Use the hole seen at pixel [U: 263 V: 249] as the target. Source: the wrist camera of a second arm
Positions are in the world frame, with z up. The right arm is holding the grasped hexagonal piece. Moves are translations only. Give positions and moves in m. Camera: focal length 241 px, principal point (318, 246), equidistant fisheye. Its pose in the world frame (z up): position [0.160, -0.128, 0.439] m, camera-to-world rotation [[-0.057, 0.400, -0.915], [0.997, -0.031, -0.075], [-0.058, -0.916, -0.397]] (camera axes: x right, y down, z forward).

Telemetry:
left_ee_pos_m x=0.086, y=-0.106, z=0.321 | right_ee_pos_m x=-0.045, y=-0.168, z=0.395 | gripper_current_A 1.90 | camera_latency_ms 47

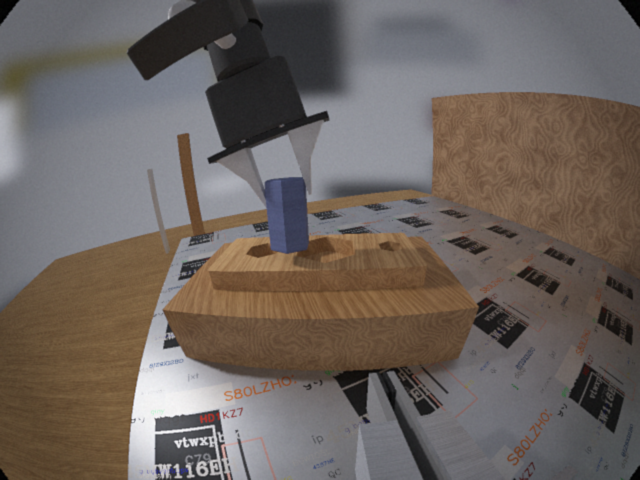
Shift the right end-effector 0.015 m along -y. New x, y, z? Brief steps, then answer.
Now at x=-0.045, y=-0.168, z=0.395
Move by x=0.000, y=-0.015, z=0.000
x: -0.045 + 0.000 = -0.045
y: -0.168 - 0.015 = -0.183
z: 0.395 + 0.000 = 0.395
Final answer: x=-0.045, y=-0.183, z=0.395
